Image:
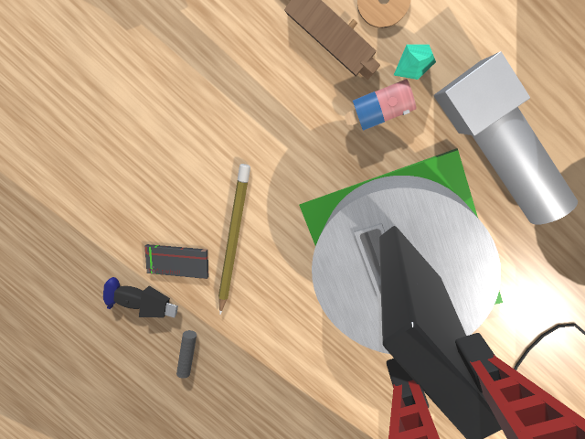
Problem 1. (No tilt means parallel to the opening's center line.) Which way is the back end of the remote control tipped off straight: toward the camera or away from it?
The back end is tipped toward the camera.
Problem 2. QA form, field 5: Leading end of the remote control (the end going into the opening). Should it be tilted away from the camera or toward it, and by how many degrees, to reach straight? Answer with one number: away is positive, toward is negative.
-2.9°
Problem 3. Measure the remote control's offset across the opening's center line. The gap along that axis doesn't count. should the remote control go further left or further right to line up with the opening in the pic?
further left
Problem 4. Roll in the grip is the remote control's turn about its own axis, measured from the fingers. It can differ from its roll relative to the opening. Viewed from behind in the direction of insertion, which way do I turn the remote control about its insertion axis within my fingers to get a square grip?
Clockwise
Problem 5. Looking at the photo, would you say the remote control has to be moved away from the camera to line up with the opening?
Yes
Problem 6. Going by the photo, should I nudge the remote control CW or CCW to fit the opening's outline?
Nudge it 21.5° CW.
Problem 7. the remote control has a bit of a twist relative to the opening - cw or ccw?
ccw
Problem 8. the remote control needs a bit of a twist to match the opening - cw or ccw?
cw
